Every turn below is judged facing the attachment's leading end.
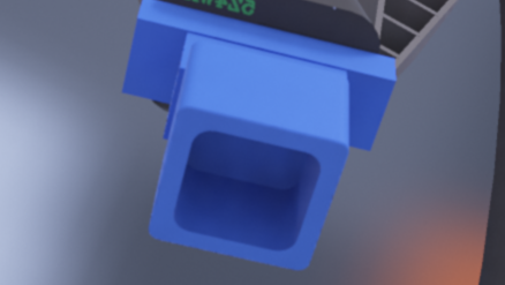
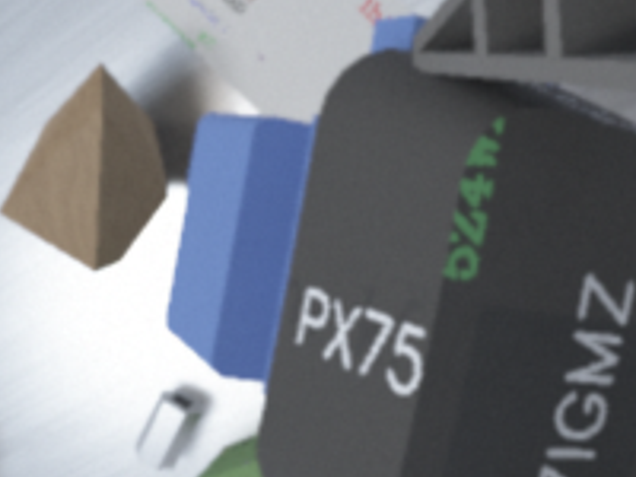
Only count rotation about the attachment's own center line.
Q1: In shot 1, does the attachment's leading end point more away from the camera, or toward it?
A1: toward
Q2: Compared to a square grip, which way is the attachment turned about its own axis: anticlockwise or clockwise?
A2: anticlockwise
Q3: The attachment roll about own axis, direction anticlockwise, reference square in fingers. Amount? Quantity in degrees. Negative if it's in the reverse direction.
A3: +15.6
